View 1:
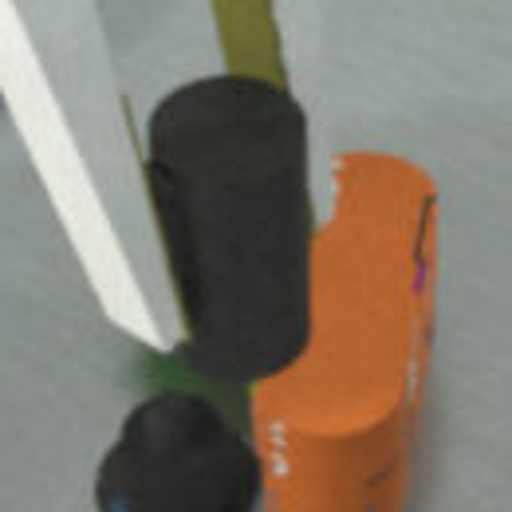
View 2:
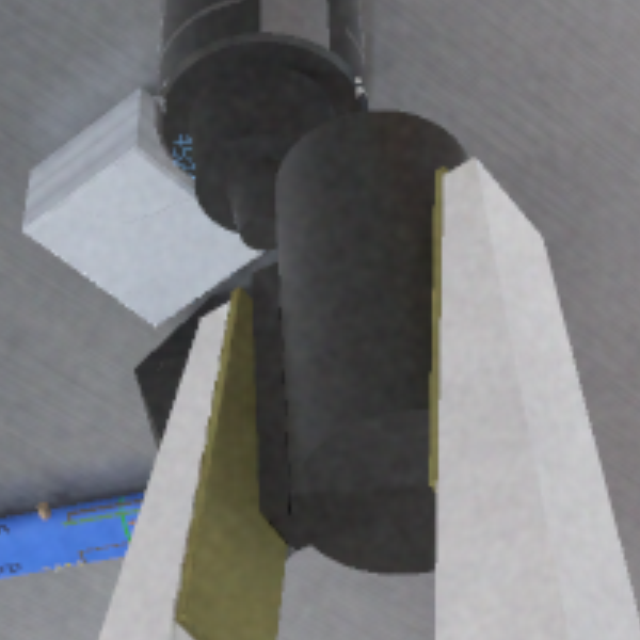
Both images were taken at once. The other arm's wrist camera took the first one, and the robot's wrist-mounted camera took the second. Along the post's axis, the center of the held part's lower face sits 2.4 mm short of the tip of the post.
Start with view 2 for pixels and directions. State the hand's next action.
Move the held part 9.9 mm left and 7.3 mm farther from the camera. Then push it straight on.
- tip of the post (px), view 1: [168, 403]
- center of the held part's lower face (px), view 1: [239, 329]
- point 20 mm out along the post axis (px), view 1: [152, 290]
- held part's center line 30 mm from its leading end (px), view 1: [228, 145]
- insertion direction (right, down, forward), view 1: [0.00, 0.65, 0.76]
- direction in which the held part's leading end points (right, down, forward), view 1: [-0.02, 0.66, 0.75]
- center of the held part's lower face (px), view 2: [373, 185]
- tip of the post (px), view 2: [263, 234]
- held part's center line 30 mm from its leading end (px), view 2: [407, 467]
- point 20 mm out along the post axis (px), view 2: [265, 413]
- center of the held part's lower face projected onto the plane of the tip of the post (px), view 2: [372, 166]
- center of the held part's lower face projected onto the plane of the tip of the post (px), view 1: [240, 341]
